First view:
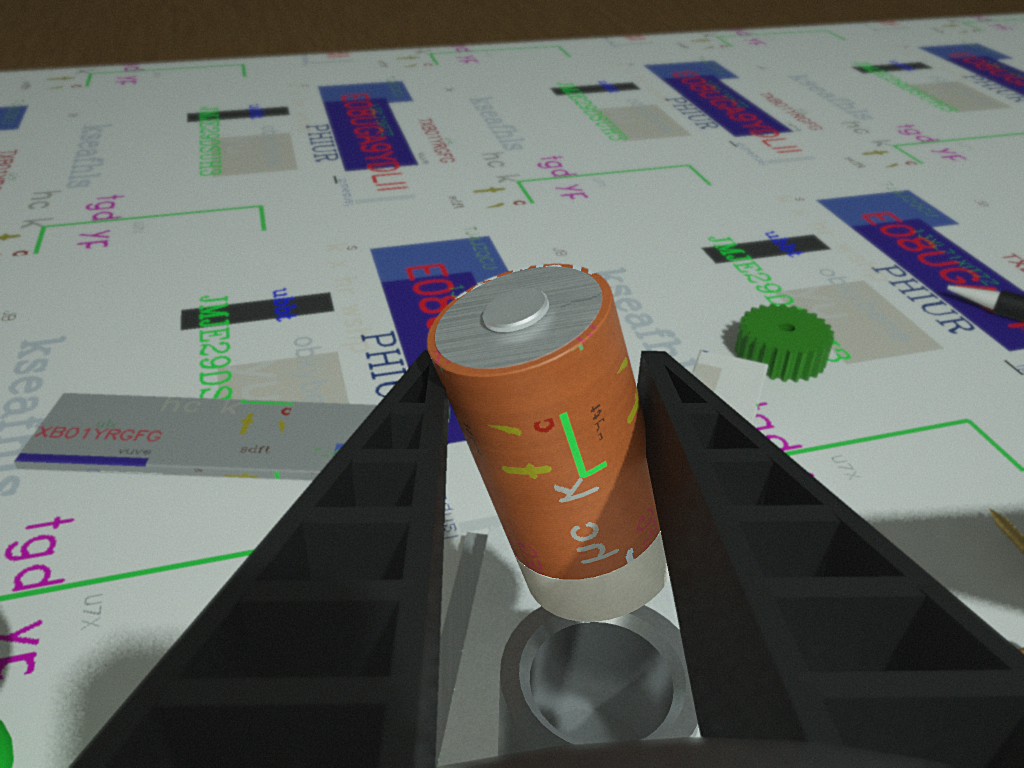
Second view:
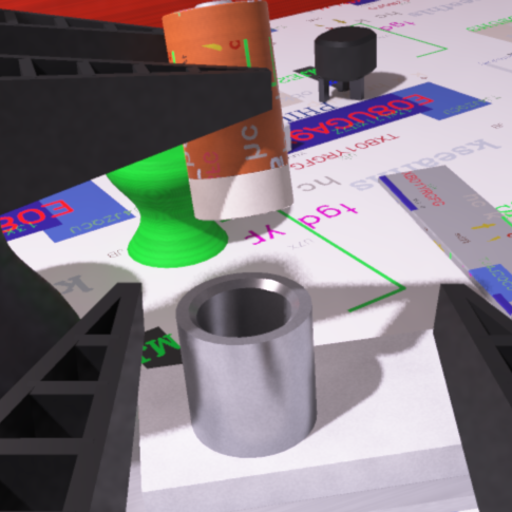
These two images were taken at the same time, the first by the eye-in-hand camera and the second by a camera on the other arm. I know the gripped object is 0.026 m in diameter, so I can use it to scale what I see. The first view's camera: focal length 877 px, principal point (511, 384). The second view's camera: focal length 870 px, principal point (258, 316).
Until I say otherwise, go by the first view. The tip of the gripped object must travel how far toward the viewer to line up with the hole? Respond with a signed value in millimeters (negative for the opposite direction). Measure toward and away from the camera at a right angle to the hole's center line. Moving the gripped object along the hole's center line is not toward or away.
2.7

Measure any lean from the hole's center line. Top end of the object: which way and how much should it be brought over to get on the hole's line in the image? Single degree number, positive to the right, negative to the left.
17°

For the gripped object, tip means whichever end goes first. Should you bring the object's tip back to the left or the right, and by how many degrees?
The left, 17°
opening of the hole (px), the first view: (602, 673)
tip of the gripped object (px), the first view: (600, 558)
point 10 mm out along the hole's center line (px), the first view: (607, 639)
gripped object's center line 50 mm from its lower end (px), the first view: (517, 313)
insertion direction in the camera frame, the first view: [-0.02, 0.80, 0.60]
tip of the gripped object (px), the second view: (244, 210)
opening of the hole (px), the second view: (243, 306)
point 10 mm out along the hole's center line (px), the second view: (240, 274)
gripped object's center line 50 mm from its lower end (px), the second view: (214, 8)
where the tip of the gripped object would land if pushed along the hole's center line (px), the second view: (252, 299)
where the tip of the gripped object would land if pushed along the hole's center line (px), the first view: (587, 658)

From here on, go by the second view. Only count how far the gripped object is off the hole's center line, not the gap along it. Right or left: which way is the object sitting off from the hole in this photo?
right

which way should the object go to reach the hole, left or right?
left
